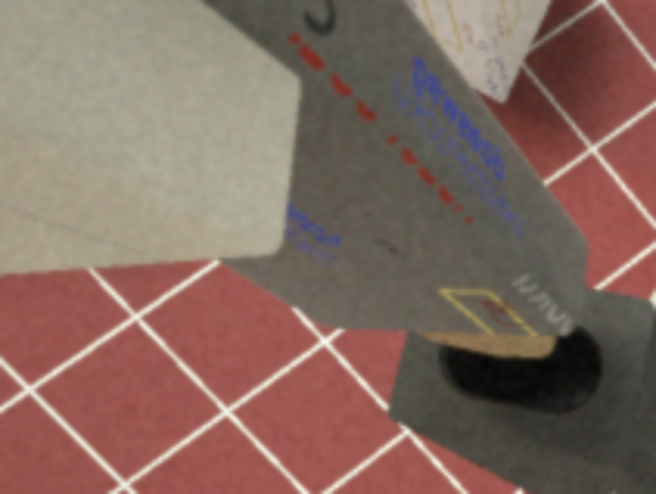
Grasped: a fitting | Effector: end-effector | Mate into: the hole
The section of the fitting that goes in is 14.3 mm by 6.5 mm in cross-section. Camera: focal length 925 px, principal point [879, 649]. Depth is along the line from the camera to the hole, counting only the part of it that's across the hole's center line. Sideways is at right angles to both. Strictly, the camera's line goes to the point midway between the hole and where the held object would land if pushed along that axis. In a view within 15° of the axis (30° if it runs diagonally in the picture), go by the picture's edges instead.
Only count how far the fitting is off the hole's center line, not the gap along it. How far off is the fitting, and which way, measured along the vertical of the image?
1 mm toward the top
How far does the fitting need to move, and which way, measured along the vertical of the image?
1 mm toward the bottom
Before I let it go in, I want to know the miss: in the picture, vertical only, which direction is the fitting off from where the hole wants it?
Up
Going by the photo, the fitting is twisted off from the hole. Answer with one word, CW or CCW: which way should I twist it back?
CW
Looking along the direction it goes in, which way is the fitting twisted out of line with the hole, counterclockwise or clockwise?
It's twisted 8° counterclockwise out of line.
